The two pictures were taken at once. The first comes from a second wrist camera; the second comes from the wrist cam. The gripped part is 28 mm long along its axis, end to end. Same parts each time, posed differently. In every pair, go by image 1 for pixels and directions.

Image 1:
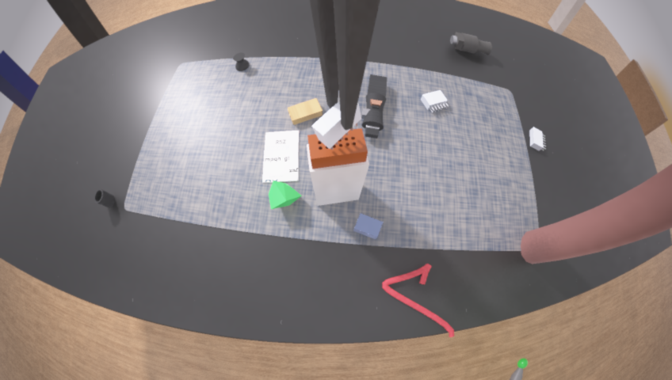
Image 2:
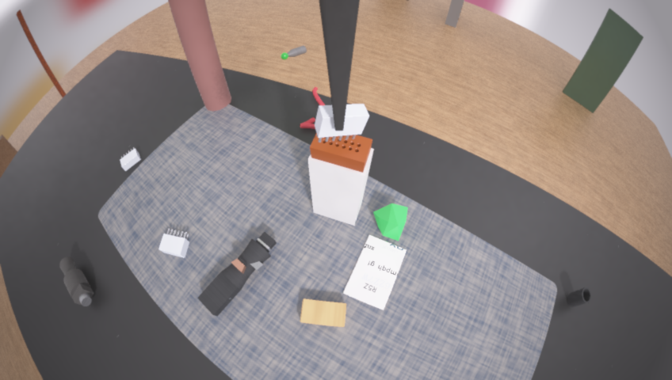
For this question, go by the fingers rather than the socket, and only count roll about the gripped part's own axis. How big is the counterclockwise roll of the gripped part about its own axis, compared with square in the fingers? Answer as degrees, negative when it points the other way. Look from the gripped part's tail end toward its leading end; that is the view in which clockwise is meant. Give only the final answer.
+15.6

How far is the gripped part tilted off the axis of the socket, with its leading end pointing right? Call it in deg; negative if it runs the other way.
+9.5

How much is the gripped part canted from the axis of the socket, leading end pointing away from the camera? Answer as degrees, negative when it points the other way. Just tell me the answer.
+8.8

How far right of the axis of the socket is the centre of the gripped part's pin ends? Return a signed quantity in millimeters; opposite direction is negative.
+4

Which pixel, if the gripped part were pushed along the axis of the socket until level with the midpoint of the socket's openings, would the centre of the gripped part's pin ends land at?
[341, 140]

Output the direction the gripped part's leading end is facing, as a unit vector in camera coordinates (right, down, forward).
[0.17, 0.28, 0.95]

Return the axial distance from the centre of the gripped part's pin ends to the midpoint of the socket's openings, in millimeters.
8

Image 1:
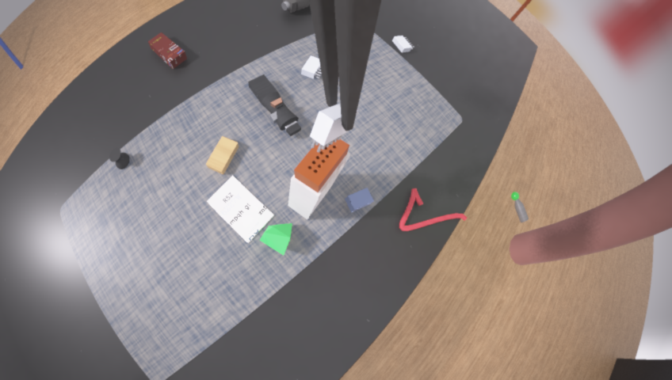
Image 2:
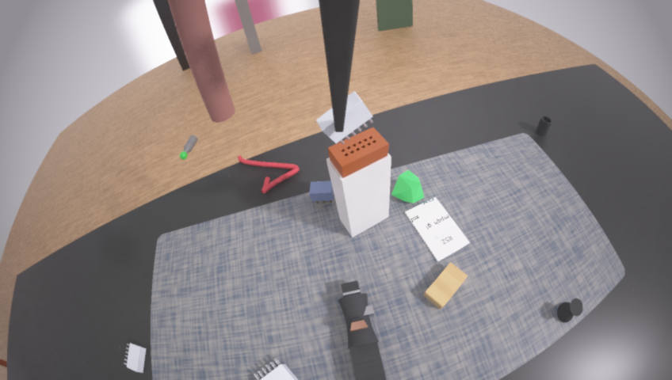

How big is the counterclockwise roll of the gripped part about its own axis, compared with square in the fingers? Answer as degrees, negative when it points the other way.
+23.9

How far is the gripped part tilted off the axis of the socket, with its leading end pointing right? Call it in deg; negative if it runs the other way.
-12.1

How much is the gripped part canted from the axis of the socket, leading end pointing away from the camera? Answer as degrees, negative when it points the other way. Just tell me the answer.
-24.1

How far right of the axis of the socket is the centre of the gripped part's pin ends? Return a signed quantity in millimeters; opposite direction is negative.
+1

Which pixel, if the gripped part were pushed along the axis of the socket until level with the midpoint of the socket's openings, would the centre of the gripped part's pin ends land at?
[324, 155]

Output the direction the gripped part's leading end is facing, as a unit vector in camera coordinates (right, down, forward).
[-0.35, 0.66, 0.67]

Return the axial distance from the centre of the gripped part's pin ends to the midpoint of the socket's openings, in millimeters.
18

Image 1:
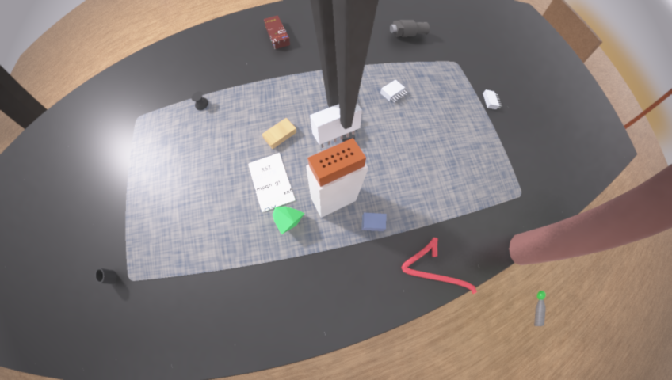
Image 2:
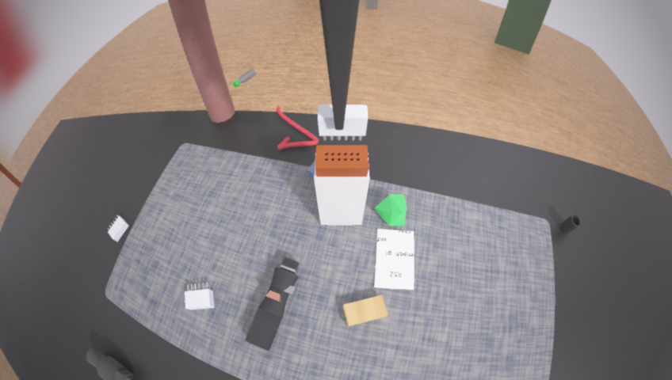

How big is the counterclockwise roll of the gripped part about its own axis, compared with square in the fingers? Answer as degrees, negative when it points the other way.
0.0

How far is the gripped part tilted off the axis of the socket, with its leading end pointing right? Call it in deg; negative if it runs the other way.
0.0

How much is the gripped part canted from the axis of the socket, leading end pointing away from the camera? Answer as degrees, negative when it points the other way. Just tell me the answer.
0.0

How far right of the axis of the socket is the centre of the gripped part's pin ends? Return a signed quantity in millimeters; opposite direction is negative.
0

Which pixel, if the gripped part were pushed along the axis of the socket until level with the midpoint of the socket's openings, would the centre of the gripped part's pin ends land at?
[336, 157]

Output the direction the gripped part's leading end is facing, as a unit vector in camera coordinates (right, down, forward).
[0.00, 0.43, 0.90]

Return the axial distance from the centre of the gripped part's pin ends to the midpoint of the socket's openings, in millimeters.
27
